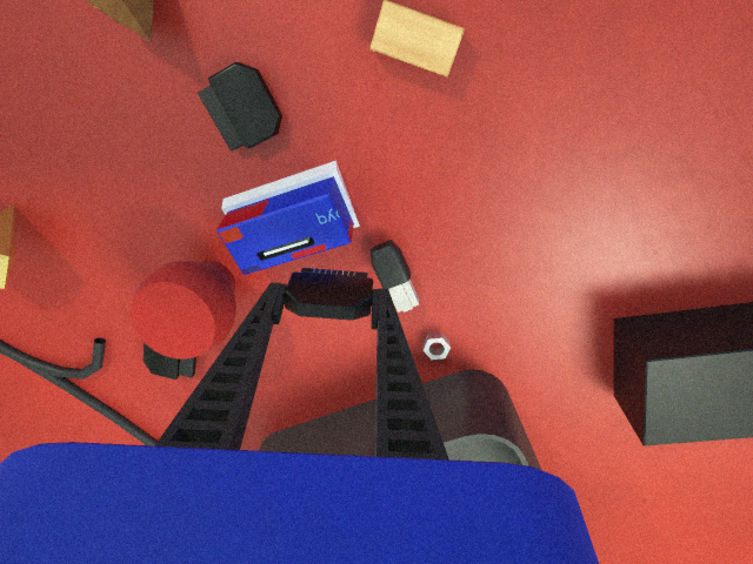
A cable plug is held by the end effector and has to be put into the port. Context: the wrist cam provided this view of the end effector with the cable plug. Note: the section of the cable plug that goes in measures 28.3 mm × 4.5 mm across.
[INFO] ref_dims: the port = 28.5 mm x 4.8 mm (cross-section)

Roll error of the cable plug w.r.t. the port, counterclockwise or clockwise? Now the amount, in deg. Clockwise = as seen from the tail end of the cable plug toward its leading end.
23 degrees clockwise
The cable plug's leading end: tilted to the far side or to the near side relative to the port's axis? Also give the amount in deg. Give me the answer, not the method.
4 degrees to the far side
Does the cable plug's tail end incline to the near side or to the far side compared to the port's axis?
Near side
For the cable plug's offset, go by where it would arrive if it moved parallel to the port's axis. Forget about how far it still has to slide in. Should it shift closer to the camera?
No
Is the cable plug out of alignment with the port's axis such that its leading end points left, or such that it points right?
Right
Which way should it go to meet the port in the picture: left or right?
Left
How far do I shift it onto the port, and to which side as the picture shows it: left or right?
24 mm to the left
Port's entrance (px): [285, 248]
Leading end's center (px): [334, 274]
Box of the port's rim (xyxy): [255, 236, 315, 261]
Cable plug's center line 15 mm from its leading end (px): [330, 292]
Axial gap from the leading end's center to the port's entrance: 22 mm
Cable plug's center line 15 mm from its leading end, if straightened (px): [331, 295]
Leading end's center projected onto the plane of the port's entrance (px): [339, 248]
